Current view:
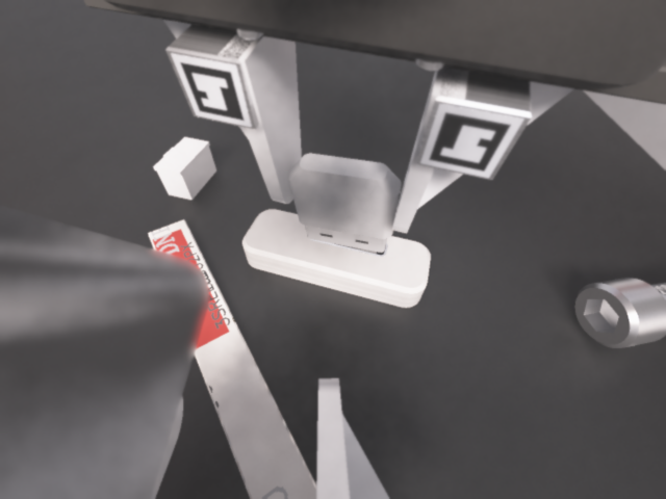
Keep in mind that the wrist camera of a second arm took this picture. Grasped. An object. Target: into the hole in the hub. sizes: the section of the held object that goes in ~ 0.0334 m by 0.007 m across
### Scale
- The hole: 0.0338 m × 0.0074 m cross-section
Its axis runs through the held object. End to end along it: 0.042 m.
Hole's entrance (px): [347, 240]
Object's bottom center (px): [346, 239]
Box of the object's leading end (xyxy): [306, 225, 387, 253]
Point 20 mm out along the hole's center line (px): [350, 208]
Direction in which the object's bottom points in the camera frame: [0.06, 0.52, 0.85]
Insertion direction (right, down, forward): [-0.02, 0.63, 0.78]
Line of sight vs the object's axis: 33°
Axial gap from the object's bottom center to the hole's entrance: 6 mm
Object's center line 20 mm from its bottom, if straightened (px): [349, 204]
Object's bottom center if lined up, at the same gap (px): [348, 232]
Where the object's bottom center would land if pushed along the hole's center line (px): [345, 247]

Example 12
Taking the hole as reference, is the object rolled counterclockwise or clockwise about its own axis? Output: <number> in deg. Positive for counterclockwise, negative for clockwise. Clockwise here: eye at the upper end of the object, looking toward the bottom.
2

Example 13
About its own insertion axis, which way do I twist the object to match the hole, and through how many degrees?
Clockwise, through 2 degrees.

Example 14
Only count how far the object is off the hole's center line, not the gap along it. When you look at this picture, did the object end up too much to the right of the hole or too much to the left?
left

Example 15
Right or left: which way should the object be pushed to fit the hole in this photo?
It should be pushed to the right.

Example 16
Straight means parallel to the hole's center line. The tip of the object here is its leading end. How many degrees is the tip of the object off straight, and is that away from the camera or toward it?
8°, away from the camera

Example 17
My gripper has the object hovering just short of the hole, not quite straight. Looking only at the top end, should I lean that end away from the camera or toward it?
Away from the camera.

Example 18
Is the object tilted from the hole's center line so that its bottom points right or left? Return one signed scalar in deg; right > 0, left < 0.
4

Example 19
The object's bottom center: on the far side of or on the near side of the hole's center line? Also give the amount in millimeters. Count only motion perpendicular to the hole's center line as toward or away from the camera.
4 mm to the near side
